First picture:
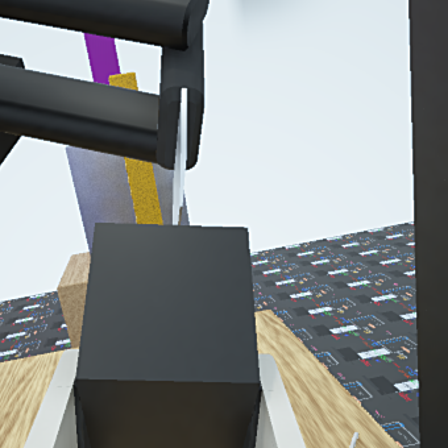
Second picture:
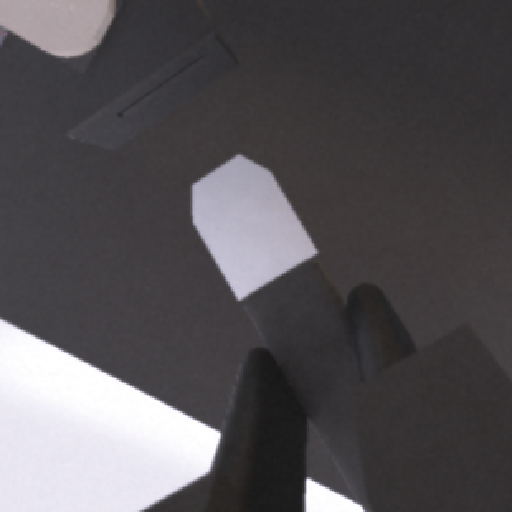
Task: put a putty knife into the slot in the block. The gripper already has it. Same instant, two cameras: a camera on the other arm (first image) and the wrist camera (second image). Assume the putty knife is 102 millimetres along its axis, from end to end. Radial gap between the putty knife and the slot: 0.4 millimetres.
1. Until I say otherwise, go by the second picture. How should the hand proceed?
Roll the putty knife 3° clockwise, as seen from its rear end. Shift the putty knife 0.7 mm left and 5.6 mm closer to the camera. Then slide it straight in.

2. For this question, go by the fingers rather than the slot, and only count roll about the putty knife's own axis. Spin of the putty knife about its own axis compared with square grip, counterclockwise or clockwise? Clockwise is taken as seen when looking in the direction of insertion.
Counterclockwise

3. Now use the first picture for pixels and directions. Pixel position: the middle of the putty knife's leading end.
(178, 234)

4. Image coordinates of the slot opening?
(145, 326)

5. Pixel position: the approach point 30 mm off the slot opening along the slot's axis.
(151, 211)

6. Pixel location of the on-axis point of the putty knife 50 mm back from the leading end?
(180, 90)

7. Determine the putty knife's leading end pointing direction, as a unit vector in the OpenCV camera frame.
[0.00, 0.84, -0.54]

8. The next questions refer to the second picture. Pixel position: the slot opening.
(162, 87)

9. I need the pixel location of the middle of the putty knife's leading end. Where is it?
(215, 170)

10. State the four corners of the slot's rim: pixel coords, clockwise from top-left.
(120, 113), (202, 57), (205, 59), (124, 115)

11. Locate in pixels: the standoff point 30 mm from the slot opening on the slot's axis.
(224, 190)

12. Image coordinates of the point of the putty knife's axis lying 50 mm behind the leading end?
(315, 340)

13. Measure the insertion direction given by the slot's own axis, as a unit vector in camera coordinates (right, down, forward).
[-0.51, -0.86, 0.04]

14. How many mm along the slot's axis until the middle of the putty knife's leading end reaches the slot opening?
23.0 mm

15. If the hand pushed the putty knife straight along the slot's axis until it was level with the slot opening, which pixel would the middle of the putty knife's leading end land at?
(170, 94)

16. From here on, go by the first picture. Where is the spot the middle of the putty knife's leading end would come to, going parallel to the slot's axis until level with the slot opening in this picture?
(176, 325)

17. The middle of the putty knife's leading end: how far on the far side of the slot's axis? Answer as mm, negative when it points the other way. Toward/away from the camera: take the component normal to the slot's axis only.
-0.6
